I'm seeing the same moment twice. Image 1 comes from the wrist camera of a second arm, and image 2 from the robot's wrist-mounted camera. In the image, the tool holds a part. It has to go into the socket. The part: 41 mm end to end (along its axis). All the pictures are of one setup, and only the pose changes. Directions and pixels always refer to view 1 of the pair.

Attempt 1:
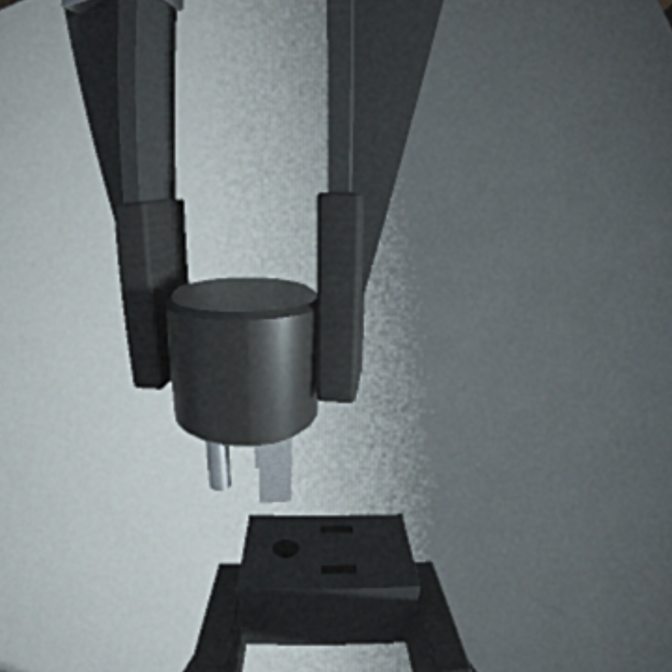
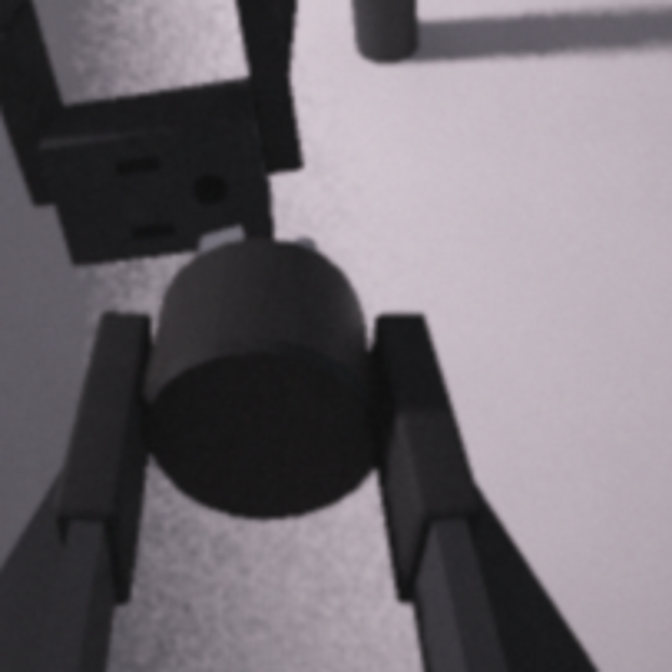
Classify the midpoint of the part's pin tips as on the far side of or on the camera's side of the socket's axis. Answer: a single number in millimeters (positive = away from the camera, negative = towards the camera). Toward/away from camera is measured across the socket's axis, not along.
9
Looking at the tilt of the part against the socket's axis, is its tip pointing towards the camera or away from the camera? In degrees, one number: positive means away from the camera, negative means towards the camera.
1
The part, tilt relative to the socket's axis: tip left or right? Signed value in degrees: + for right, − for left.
-2
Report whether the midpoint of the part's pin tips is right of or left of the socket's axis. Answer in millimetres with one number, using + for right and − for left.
-13
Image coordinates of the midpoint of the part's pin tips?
[247, 484]
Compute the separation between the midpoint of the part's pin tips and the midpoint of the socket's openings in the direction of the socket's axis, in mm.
11 mm

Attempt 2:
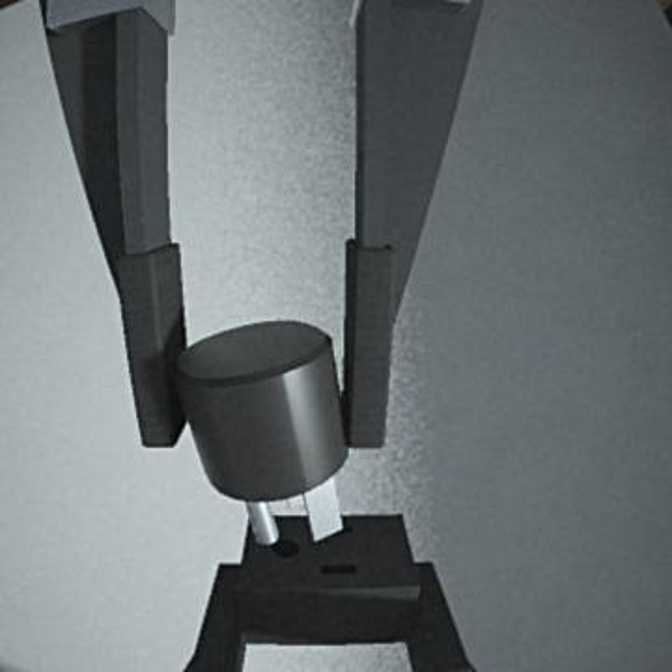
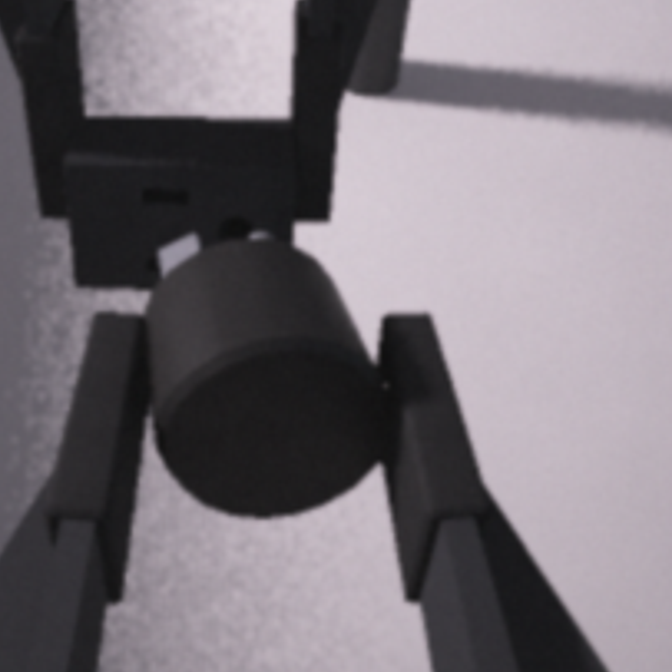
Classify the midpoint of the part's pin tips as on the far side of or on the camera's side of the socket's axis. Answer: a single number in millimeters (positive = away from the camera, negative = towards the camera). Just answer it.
3
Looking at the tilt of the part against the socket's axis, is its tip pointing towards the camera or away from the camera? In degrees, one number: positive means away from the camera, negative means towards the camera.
0
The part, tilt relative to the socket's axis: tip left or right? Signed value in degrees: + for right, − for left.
10
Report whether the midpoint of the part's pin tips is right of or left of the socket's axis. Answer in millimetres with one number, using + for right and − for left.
-4
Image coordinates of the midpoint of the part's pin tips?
[292, 527]
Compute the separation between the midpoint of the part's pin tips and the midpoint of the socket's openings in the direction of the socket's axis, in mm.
3 mm

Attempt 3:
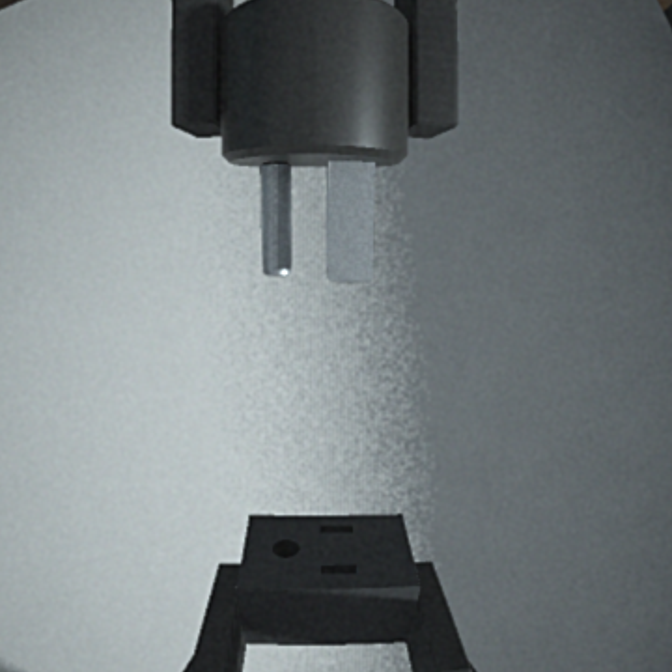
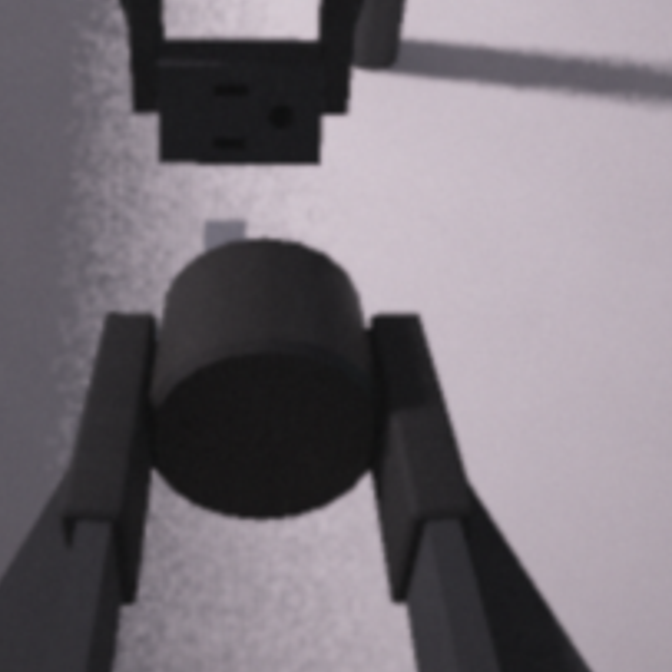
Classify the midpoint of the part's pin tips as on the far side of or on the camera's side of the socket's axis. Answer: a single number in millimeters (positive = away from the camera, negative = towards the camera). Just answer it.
0
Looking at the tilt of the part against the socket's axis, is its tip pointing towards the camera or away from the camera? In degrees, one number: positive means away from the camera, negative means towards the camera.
0
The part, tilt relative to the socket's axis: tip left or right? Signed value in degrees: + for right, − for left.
0
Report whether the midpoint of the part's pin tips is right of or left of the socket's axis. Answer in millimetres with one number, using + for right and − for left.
0
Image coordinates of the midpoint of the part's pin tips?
[314, 275]
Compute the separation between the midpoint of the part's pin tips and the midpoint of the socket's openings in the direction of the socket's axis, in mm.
56 mm

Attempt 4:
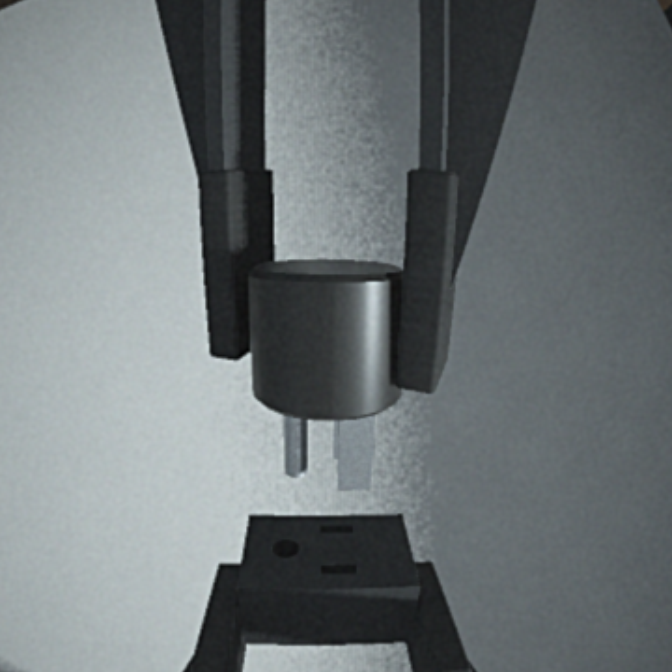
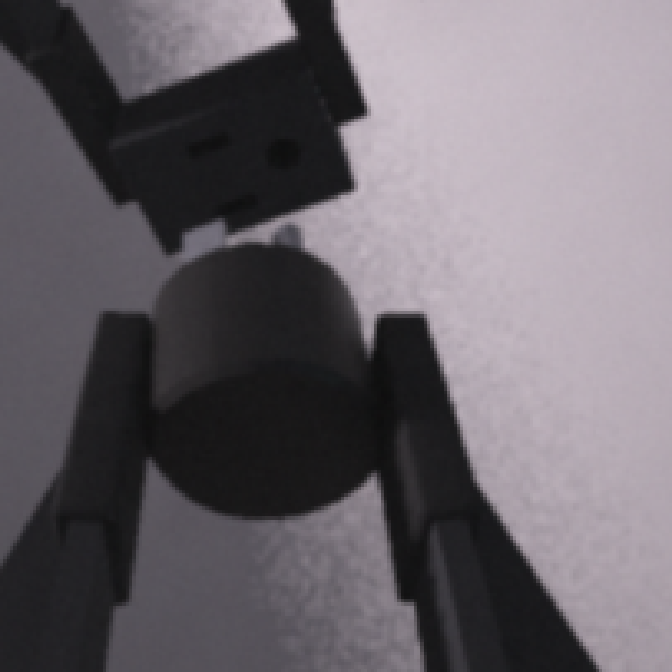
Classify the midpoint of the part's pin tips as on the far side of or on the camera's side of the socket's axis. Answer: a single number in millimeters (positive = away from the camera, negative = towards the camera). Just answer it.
5
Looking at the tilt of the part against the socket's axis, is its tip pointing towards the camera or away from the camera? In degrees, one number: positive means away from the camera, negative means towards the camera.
-3
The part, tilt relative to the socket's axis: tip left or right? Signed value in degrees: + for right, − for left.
0
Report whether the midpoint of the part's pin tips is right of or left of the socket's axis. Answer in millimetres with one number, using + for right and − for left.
2
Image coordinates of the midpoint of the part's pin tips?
[325, 473]
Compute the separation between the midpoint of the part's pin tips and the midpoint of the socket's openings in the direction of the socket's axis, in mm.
16 mm

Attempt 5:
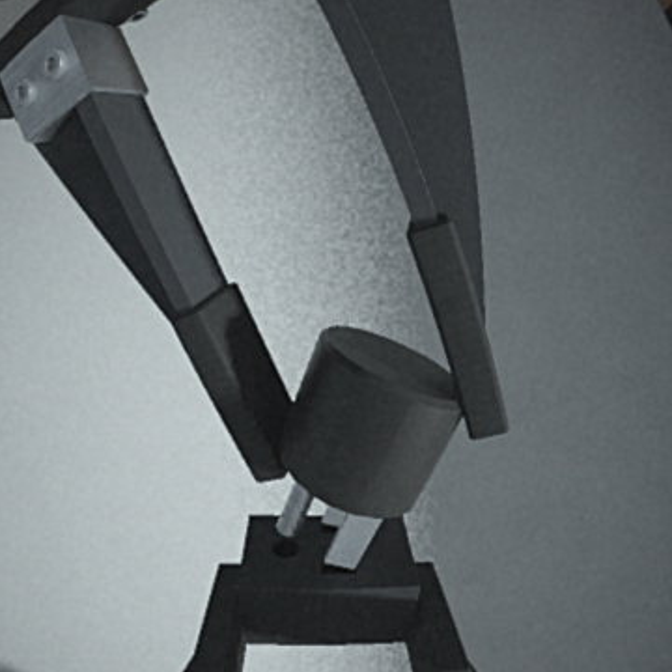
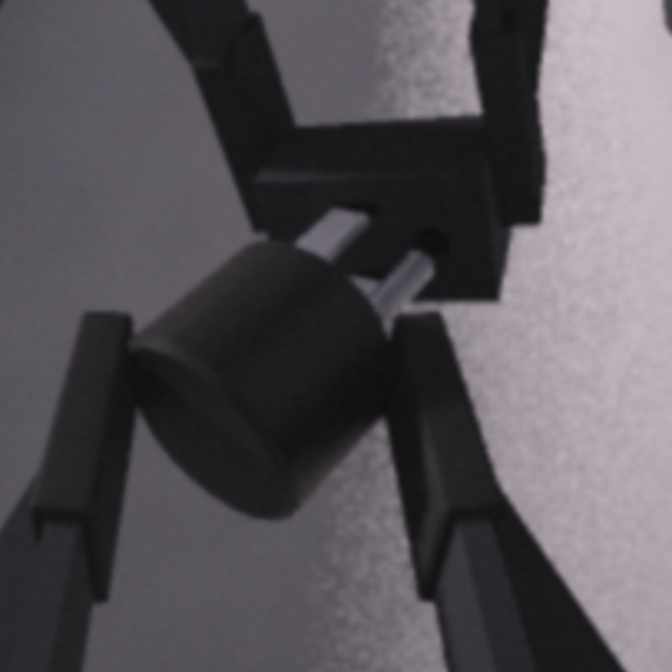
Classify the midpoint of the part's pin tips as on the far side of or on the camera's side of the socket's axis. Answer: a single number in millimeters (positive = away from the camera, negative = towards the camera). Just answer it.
0
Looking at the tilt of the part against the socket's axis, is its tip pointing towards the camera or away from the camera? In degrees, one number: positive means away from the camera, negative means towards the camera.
-2
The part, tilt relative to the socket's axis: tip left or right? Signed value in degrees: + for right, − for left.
-20
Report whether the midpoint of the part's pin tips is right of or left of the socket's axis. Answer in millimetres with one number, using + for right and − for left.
0
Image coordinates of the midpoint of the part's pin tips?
[313, 537]
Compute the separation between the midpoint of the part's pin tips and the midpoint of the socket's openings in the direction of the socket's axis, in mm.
4 mm
